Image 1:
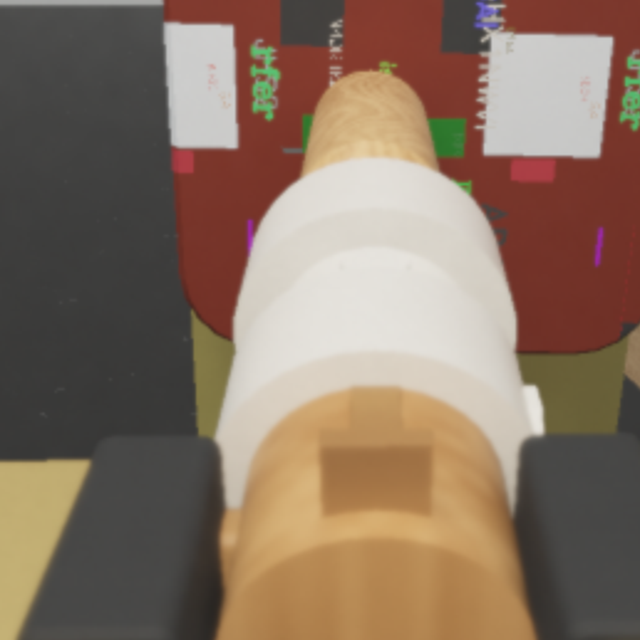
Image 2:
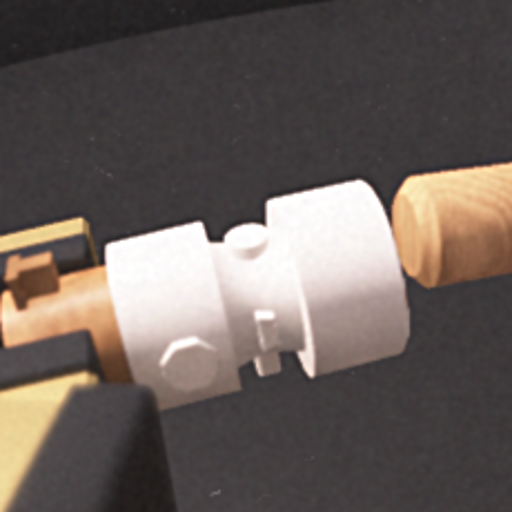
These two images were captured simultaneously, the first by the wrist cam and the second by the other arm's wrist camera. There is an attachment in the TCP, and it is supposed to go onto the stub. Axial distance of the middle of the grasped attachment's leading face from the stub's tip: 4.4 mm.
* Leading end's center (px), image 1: (375, 276)
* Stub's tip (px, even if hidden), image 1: (371, 222)
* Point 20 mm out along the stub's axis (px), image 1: (372, 294)
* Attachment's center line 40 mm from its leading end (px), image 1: (376, 527)
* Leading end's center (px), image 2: (378, 267)
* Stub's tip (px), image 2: (406, 234)
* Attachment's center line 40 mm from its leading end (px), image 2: (104, 335)
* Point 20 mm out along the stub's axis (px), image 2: (269, 257)
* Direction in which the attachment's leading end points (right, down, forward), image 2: [0.94, -0.24, 0.24]
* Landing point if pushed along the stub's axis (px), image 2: (407, 262)
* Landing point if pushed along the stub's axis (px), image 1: (375, 261)
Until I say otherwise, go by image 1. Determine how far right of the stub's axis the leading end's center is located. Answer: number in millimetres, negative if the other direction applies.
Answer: 0.3
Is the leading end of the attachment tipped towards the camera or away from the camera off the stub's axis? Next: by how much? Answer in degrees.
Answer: Towards, 4 degrees
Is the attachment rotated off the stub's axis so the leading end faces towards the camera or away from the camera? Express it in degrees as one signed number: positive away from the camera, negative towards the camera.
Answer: -4
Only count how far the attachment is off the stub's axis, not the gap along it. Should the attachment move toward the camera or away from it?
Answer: toward
